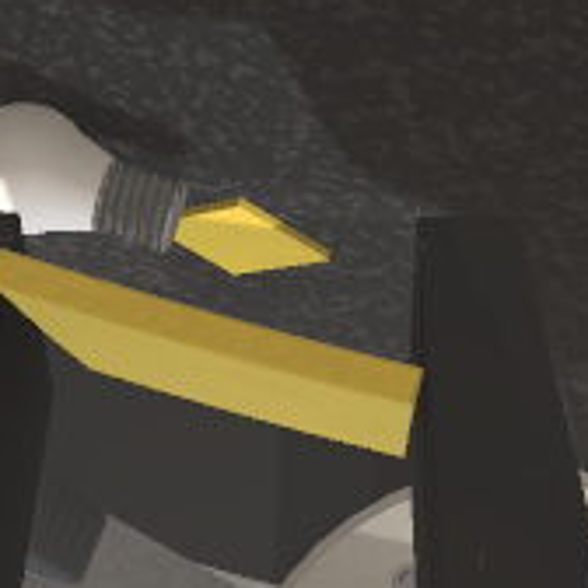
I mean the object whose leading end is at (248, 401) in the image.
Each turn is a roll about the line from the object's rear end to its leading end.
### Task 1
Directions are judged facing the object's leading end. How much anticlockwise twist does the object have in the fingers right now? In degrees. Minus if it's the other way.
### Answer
16
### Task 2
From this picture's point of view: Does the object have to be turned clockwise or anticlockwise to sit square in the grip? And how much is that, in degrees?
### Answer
anticlockwise, 16°
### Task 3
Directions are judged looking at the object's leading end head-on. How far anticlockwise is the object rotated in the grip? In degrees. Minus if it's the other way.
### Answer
16
